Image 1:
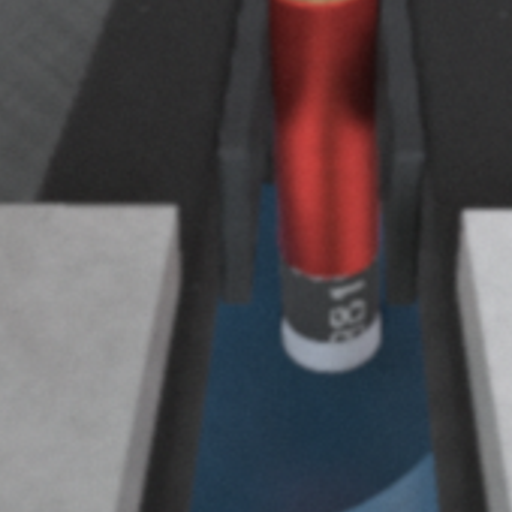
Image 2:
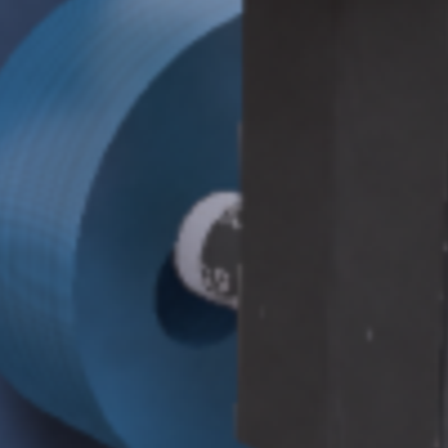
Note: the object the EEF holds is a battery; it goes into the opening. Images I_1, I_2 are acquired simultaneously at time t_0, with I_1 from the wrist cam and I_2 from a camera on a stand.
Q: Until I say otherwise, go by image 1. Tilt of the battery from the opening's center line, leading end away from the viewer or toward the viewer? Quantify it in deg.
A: toward, 0.5°

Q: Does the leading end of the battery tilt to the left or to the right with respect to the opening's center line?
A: right

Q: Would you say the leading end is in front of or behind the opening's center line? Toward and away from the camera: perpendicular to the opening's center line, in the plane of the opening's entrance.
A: in front

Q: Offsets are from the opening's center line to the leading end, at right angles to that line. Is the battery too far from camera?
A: No

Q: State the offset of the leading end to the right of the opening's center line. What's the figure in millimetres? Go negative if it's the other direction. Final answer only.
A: -0.1
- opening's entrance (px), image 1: (333, 314)
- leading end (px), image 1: (331, 337)
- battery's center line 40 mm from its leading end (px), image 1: (322, 14)
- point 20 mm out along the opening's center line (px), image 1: (337, 170)
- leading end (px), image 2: (217, 243)
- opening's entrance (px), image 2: (205, 289)
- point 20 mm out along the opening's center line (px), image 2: (326, 341)
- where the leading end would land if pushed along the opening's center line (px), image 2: (207, 240)
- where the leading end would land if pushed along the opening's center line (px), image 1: (331, 348)
